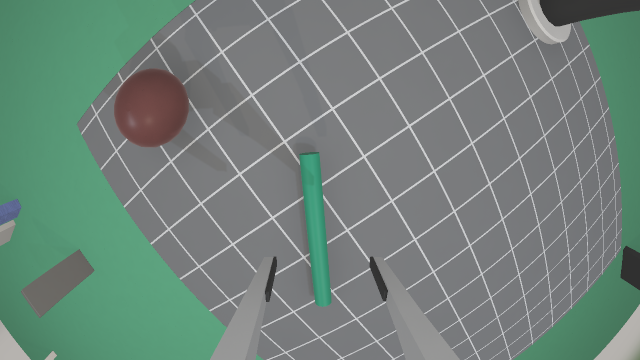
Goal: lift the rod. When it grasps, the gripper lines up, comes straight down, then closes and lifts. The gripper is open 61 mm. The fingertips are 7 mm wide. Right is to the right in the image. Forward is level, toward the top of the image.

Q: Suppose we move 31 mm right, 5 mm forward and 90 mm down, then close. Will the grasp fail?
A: Yes.

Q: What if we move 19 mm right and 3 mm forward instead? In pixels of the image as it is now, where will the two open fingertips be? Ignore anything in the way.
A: (306, 257) and (397, 255)

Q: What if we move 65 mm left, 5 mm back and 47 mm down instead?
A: (208, 236) and (278, 240)

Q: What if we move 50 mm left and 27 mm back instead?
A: (211, 290) and (294, 295)

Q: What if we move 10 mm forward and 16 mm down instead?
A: (278, 237) and (365, 237)

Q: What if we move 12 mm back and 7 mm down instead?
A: (279, 271) and (366, 271)

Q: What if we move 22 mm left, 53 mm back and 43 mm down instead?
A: (261, 288) and (330, 289)

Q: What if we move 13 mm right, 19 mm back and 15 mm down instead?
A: (298, 272) and (380, 271)

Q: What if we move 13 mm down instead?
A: (278, 251) and (365, 252)
